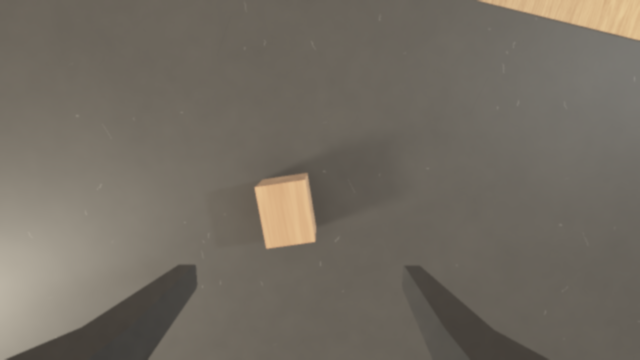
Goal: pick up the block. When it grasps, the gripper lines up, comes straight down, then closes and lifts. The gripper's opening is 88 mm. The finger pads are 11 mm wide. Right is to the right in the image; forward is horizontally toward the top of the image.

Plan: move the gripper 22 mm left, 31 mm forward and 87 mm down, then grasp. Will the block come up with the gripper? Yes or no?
No

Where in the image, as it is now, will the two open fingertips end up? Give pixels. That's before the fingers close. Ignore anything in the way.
(210, 173) and (340, 173)

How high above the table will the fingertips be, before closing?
14 mm

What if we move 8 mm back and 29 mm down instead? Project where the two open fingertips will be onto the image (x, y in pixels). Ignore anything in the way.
(218, 264) and (388, 265)

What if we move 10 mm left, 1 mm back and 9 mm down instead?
(182, 267) and (375, 268)
